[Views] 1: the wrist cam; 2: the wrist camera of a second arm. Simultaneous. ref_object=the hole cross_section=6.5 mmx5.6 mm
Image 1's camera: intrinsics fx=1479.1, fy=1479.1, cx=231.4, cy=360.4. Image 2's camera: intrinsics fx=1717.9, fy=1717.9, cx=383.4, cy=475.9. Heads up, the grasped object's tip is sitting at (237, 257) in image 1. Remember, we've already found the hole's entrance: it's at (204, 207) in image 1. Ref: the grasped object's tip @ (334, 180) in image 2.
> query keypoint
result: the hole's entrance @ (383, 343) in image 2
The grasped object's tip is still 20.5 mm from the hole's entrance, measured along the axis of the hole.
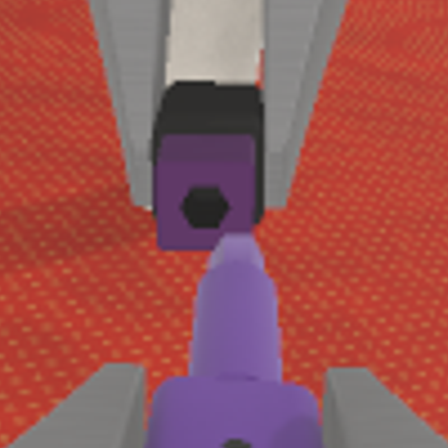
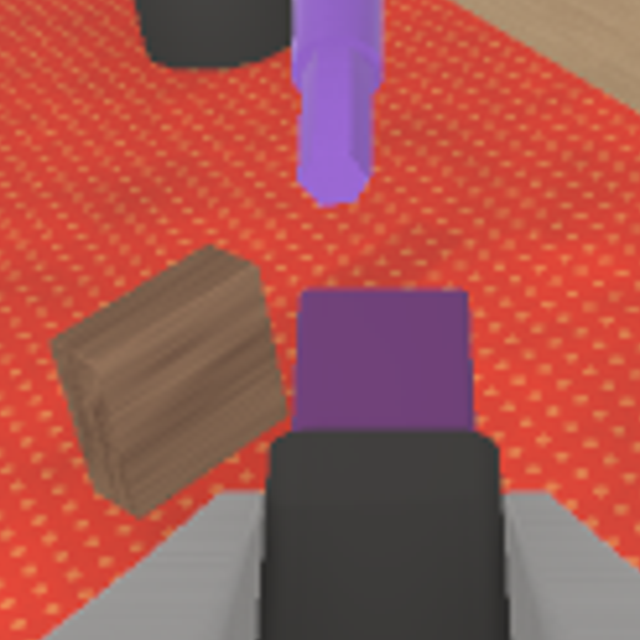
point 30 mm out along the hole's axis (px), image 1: (197, 280)
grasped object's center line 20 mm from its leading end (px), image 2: (337, 40)
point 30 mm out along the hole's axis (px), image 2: (383, 110)
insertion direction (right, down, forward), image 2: [0.00, 0.73, -0.68]
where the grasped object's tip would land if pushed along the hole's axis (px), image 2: (328, 346)
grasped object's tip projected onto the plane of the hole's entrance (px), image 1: (237, 210)
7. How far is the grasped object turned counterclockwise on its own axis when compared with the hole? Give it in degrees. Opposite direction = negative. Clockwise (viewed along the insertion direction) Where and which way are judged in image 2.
-4
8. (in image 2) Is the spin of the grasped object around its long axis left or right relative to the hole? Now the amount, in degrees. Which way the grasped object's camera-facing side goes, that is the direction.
left, 4°
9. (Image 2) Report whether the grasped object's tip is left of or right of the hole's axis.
left
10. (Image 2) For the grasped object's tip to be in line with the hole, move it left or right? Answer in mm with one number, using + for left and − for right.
-4.2
